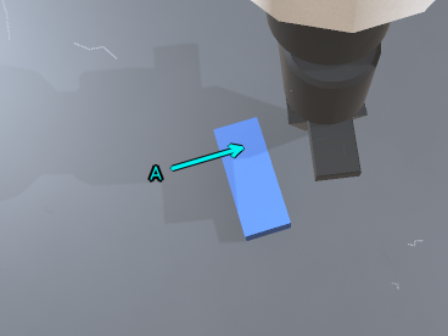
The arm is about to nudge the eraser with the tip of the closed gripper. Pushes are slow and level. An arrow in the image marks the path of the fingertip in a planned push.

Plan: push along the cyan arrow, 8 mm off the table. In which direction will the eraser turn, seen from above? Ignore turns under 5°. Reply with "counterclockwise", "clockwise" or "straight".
clockwise
